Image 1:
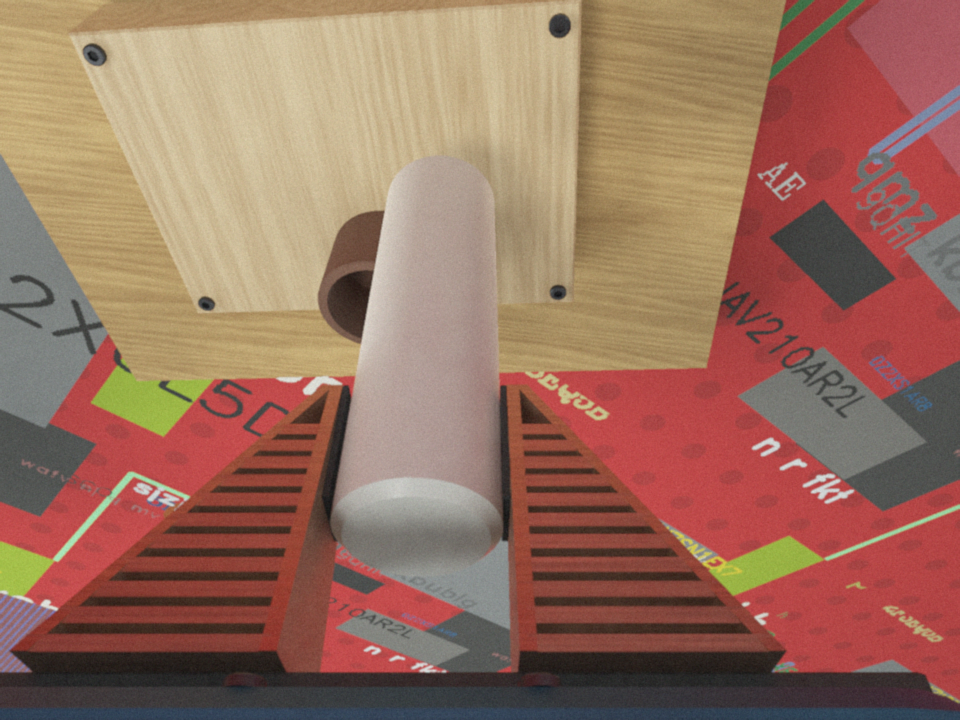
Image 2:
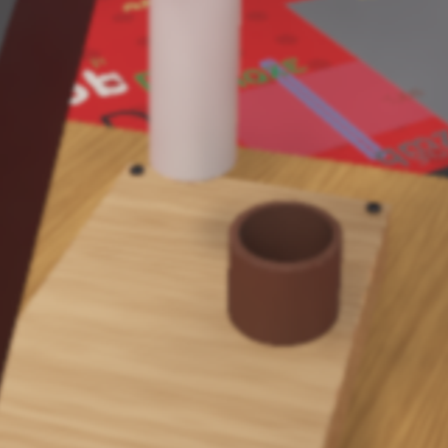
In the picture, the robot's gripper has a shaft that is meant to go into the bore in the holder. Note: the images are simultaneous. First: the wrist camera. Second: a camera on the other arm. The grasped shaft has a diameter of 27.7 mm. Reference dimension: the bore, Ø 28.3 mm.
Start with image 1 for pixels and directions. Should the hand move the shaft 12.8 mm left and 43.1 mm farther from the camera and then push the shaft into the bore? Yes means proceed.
No. Tilt the shaft's tail end 2° left, pivoting on its leading end. Then make that move, and push it straight in.
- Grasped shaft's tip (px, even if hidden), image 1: (441, 200)
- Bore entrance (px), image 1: (373, 307)
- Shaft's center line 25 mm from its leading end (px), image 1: (437, 256)
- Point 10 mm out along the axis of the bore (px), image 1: (368, 329)
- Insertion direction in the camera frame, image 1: [0.04, -0.70, 0.71]
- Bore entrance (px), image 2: (285, 232)
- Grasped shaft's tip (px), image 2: (193, 163)
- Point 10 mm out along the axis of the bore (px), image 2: (286, 204)
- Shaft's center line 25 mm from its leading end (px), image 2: (194, 93)
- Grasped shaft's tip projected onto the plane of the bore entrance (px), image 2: (193, 168)
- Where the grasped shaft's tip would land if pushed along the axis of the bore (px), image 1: (442, 196)

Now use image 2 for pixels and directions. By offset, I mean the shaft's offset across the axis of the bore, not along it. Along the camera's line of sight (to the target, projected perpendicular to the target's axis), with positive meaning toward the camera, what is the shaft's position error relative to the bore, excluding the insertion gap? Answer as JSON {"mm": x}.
{"mm": -34.5}

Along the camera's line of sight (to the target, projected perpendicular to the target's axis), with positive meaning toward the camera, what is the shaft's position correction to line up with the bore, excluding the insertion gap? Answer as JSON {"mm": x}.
{"mm": 34.5}

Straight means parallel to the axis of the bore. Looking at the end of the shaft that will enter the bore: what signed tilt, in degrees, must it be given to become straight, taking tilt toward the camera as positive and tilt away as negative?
-2°

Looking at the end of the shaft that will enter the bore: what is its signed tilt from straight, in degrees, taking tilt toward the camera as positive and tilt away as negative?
2°
